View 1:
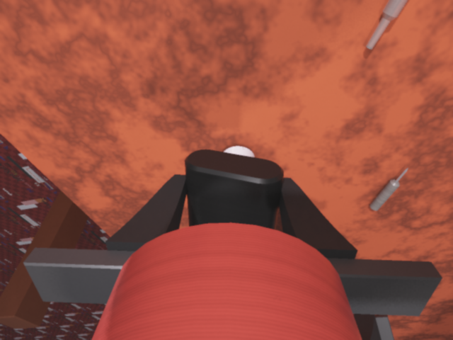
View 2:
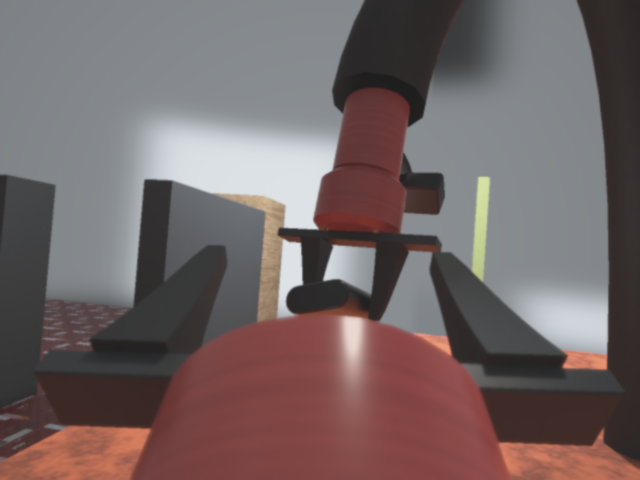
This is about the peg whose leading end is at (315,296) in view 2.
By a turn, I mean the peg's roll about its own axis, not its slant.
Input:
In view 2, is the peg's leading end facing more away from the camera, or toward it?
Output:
Toward
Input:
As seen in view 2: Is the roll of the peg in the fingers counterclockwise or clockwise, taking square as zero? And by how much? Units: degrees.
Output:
16 degrees counterclockwise
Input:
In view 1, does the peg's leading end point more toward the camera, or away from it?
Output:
Away
